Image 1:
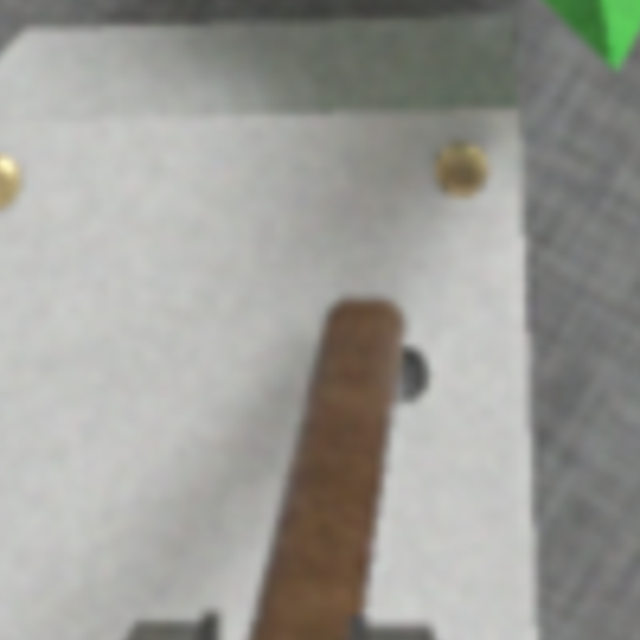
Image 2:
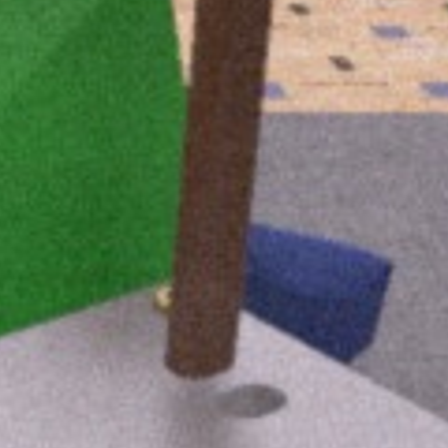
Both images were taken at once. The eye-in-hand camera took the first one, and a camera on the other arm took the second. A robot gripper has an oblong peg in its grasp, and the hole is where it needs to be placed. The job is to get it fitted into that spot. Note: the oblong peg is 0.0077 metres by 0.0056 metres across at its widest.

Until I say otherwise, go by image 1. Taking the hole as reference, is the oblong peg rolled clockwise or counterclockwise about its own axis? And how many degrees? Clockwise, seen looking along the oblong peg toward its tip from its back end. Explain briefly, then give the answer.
Across its tip, its midline runs from [323, 324] to [405, 327]
Matched to the hole, that would run from [324, 326] to [405, 325]
So it's rolled about 3° clockwise
Answer: 3° clockwise
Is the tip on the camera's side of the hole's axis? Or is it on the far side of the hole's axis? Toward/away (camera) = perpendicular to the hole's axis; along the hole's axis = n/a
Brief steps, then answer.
Image 1: tip at [364, 325], hole at [388, 375]
Image 2: tip at [200, 362], hole at [251, 400]
Let g be the gap along the axis, d the offset away from image 1's camera, and s the offset to the right in image 1
s ≈ -2.7 mm
In image 1 it looks -4.0 mm out along the axis: 0.42 g + 0.91 d + 0.02 s = -4.0
In image 2 it looks 3.4 mm out along the axis: 0.87 g - 0.39 d + 0.3 s = 3.4
Solving: g = 2.4 mm, d = -5.4 mm
Answer: camera's side
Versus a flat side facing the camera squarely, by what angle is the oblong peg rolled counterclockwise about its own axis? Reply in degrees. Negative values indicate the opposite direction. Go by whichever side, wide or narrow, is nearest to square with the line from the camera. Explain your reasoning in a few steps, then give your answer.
Across its tip, its midline runs from [323, 324] to [405, 327]
Square to the camera, that would run from [324, 317] to [405, 334]
So it's rolled about 10° counterclockwise
Answer: 10
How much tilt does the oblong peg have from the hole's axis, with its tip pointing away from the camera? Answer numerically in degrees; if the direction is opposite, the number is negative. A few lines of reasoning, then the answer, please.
If it were straight, the oblong peg would be seen about 23° from end-on
It's seen about 26° from end-on
Its back end leans 26 - 23 = 3° away from the camera, so its tip points towards the camera
Answer: -3
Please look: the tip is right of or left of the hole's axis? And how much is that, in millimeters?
2.7 mm left
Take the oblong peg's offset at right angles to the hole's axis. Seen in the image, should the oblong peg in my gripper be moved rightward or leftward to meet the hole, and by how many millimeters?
Rightward, 2.7 mm
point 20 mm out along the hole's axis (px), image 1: [376, 481]
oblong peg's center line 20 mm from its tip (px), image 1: [343, 438]
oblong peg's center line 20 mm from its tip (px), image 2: [217, 184]
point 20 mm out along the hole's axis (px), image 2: [268, 219]
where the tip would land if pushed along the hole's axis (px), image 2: [198, 382]
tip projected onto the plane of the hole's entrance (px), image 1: [366, 315]
